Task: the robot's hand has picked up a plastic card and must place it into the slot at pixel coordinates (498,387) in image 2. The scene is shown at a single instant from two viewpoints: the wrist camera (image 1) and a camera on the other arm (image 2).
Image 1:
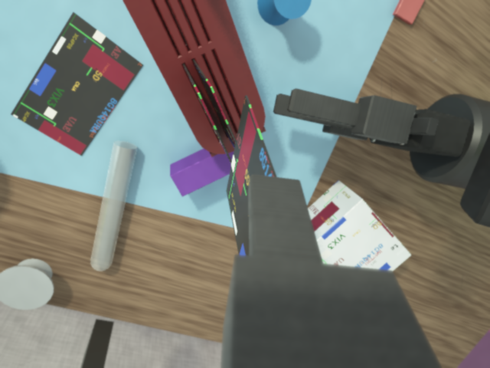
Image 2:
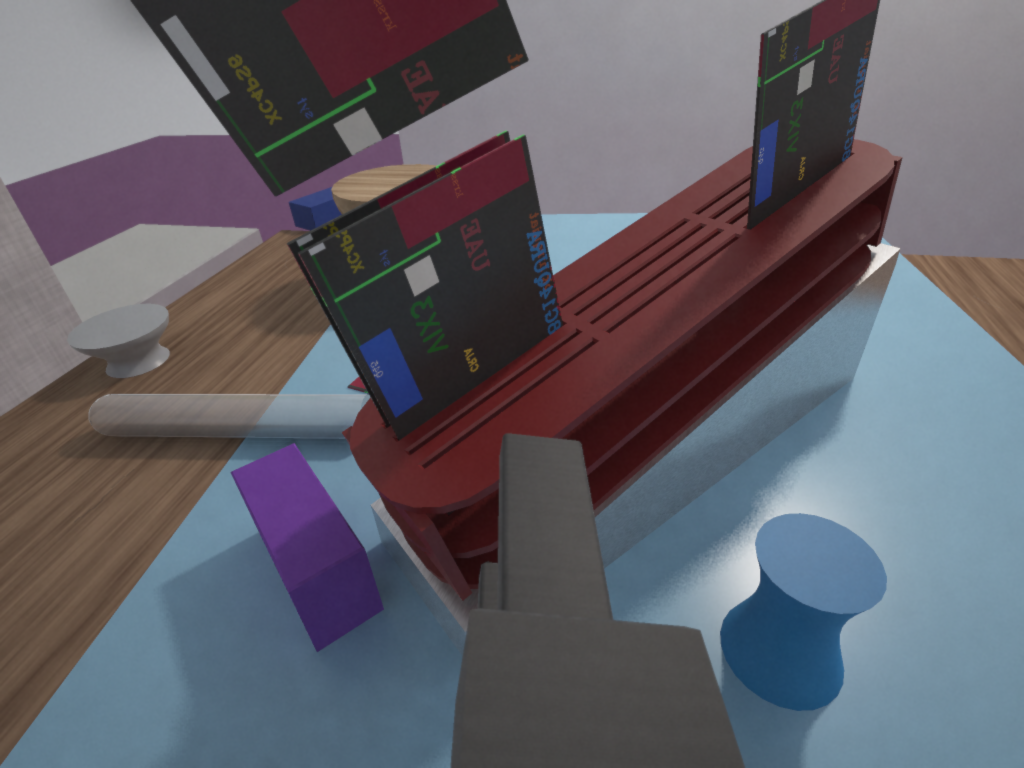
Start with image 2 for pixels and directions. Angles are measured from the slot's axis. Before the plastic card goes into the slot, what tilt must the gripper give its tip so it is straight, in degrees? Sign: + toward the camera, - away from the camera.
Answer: -5°
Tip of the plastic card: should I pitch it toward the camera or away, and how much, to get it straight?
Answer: Away, 5°
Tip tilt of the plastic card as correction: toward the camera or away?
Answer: As correction, the tip should be tilted 5° away from the camera.
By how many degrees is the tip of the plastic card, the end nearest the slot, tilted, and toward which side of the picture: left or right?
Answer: 11° to the right
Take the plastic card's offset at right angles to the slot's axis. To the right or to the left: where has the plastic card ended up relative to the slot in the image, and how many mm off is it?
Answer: To the left, 3.2 mm
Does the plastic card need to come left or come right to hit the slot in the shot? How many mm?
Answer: Right, 3.2 mm
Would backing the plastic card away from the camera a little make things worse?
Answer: Yes
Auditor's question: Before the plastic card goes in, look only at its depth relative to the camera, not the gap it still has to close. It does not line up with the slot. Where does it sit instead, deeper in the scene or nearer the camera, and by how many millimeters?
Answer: Deeper in the scene, 7.4 mm
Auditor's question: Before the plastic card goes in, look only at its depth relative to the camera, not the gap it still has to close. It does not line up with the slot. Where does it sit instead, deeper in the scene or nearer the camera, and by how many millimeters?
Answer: Deeper in the scene, 7.4 mm
